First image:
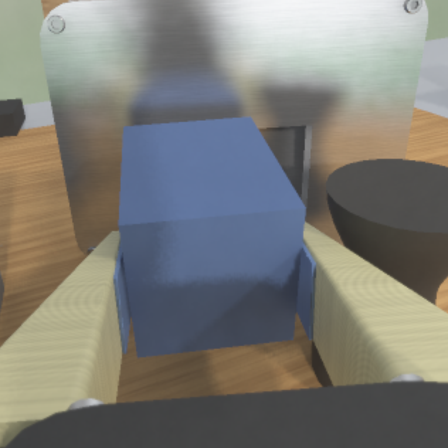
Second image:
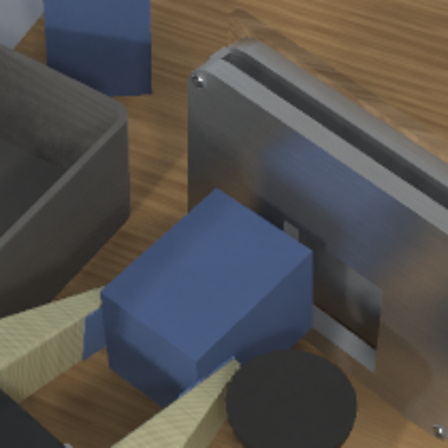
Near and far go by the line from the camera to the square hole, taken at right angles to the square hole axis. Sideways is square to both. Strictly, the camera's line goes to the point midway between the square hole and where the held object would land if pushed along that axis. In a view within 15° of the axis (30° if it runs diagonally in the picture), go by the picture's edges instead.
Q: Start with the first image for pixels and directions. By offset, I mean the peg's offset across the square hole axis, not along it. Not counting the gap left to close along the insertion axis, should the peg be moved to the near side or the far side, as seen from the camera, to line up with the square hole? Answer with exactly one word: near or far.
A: far
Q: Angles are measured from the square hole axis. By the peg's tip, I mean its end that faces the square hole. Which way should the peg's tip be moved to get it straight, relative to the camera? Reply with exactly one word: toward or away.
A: away
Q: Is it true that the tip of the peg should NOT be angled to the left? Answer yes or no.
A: yes
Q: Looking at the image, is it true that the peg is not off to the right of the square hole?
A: Yes
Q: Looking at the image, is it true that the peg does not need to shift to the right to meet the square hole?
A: No
